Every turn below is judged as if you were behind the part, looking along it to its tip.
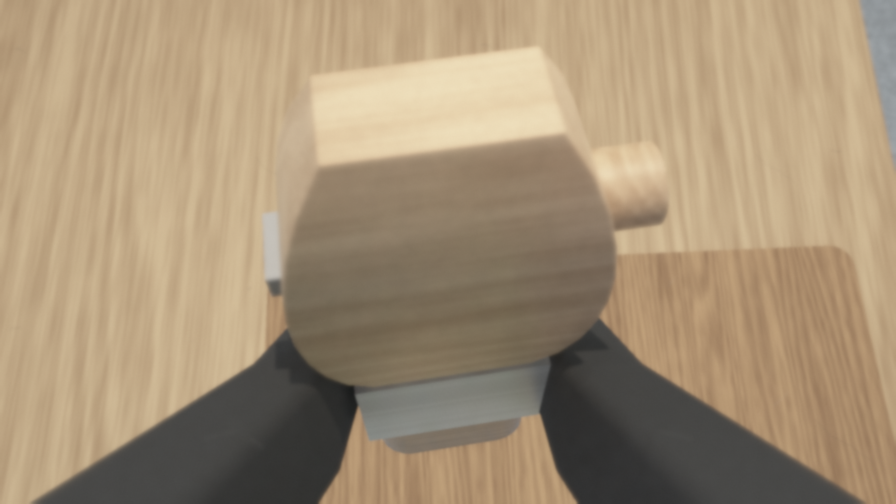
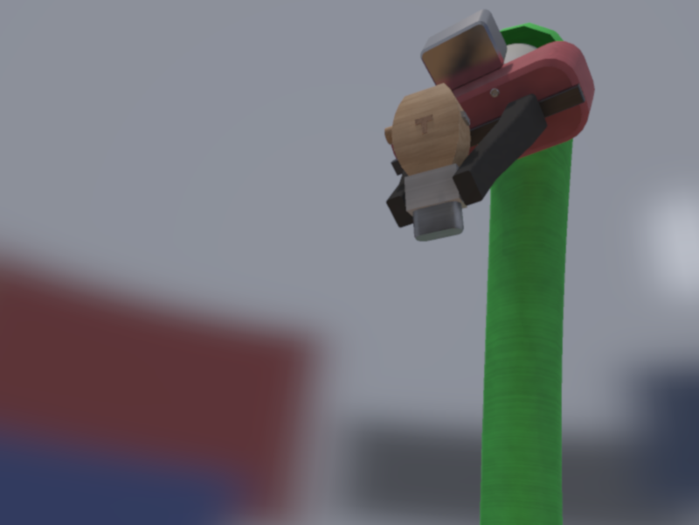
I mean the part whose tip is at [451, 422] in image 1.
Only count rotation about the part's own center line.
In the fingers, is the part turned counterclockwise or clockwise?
counterclockwise
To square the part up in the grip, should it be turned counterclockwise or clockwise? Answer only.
clockwise
